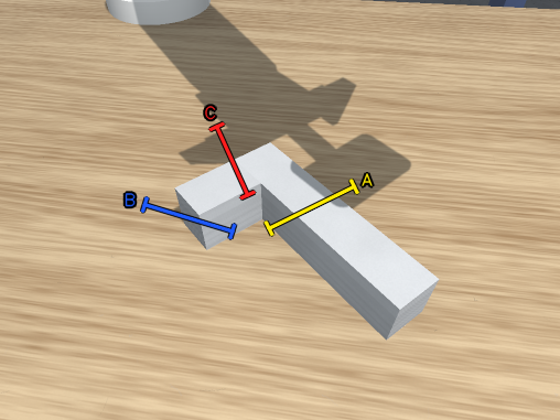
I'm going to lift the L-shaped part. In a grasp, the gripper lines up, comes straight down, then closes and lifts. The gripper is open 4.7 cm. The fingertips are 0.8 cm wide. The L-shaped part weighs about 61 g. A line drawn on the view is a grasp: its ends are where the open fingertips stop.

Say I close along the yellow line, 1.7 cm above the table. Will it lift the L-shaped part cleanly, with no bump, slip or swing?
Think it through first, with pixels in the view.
Open fingertips: (269, 228) and (354, 186)
Way in: clear.
The fingers overlap it by 0.6 cm from their tips.
Width at the pads: 2.1 cm
Once gripped, the pads press on it head-on.
Weight: about 61 g
Center of mass: (296, 223), 0.6 cm horizontally from the middle of where it's gripped
The pads can hold that.
Answer: Yes.
